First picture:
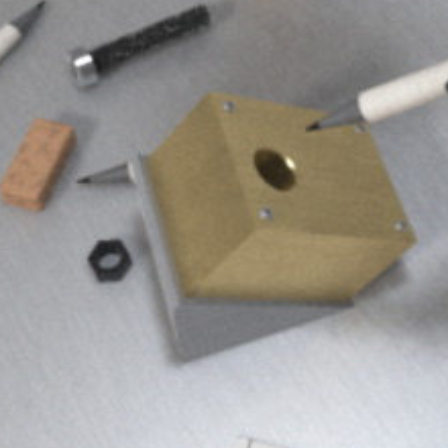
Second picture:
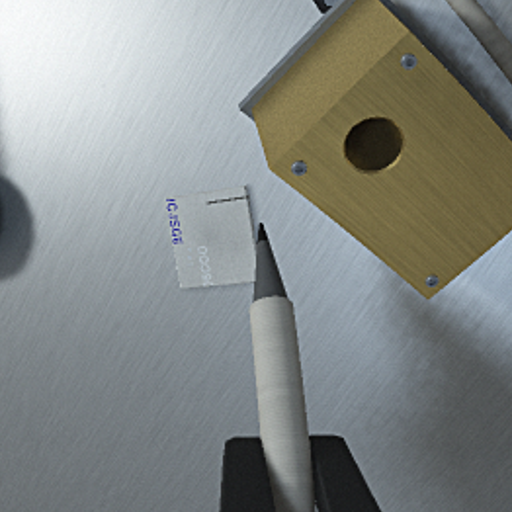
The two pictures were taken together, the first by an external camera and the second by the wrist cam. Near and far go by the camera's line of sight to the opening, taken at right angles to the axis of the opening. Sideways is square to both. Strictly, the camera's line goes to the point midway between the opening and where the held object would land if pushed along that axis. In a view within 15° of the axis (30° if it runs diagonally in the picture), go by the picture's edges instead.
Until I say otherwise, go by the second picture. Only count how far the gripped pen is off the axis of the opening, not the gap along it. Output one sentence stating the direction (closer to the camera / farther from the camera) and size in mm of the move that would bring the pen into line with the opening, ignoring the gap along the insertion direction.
Move it 18 mm farther from the camera.
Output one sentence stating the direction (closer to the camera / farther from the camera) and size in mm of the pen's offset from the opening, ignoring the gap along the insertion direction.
The pen is 18 mm closer to the camera.
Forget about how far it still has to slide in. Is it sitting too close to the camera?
Yes
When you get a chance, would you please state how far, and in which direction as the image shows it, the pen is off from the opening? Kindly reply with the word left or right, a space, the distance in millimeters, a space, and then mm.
left 31 mm
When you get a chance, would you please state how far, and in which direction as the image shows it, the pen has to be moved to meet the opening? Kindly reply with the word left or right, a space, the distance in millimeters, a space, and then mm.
right 31 mm
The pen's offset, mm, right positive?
-31 mm
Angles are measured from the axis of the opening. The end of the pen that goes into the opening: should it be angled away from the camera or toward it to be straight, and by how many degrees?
Away from the camera, 19.8°
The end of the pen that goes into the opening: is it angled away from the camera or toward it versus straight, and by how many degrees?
Toward the camera, 19.8°
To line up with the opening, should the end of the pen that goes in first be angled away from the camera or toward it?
away
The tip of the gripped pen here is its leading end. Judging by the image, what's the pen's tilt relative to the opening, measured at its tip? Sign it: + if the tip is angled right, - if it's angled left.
8.1°
